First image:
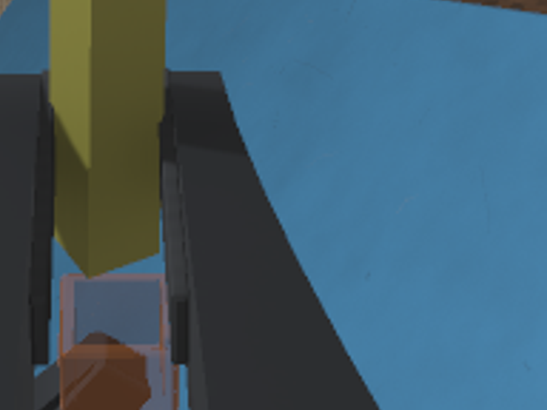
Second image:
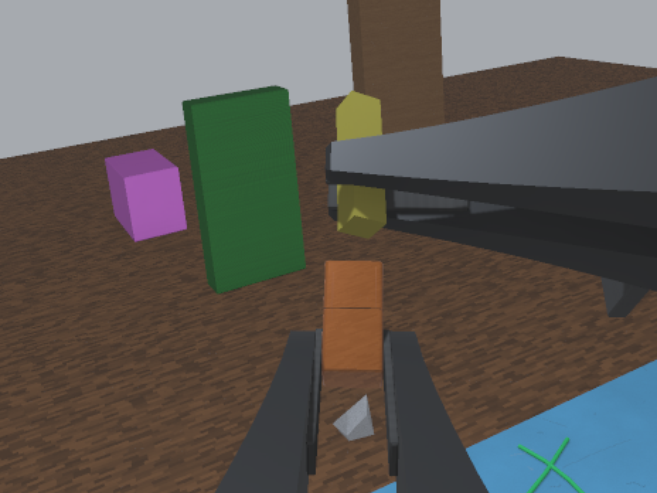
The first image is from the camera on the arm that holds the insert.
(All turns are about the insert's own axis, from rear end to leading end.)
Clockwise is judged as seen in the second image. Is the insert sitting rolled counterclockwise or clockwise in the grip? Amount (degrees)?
Clockwise, 29°
